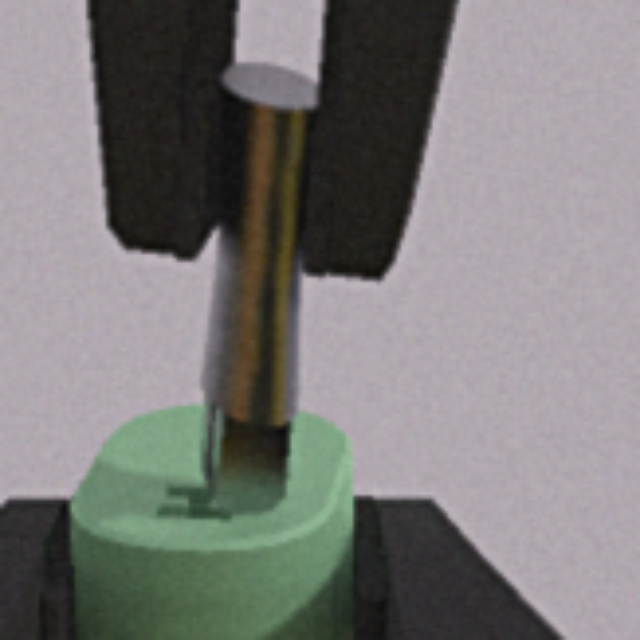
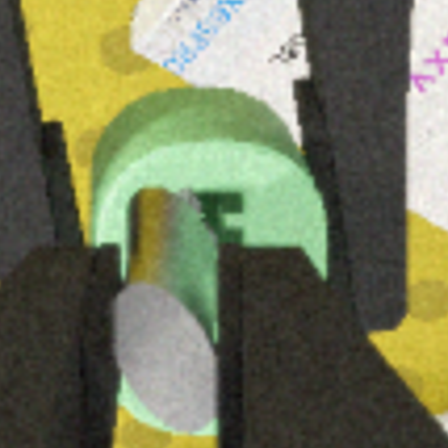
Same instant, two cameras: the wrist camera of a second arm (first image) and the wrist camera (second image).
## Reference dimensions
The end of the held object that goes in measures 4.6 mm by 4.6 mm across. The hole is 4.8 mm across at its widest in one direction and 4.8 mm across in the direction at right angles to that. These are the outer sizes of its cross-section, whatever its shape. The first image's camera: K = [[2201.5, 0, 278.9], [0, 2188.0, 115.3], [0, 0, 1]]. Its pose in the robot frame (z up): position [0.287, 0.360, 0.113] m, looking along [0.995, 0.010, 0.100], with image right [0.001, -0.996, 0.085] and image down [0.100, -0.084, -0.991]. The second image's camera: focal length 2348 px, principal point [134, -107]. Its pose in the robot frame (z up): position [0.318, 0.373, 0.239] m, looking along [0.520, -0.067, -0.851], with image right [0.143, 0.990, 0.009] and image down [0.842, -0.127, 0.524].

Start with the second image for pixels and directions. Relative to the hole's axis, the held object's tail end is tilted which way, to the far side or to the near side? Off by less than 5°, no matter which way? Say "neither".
neither
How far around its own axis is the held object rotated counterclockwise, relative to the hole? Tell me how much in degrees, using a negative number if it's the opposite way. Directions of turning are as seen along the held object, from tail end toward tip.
25
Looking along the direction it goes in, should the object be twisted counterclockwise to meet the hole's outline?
No.
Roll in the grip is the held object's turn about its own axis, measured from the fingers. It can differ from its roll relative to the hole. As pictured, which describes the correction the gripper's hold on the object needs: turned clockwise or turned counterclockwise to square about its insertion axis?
It needs to be turned clockwise.
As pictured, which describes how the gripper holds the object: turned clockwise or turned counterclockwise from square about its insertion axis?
It's held turned counterclockwise from square.
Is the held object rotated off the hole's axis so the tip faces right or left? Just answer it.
Right
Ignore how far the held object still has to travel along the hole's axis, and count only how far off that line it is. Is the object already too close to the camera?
Yes
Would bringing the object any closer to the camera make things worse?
Yes
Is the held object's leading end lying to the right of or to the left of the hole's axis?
Left
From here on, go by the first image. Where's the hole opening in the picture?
[199, 501]
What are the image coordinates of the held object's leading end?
[240, 502]
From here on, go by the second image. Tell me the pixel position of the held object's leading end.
[175, 218]
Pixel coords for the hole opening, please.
[213, 222]
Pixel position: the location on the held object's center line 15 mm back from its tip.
[170, 287]
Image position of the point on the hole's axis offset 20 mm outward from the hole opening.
[238, 318]
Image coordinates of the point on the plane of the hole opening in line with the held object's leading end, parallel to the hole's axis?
[175, 216]
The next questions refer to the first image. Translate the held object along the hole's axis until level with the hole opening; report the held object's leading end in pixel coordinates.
[240, 506]
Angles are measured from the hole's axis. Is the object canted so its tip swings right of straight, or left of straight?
Left
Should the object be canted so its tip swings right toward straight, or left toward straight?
Right
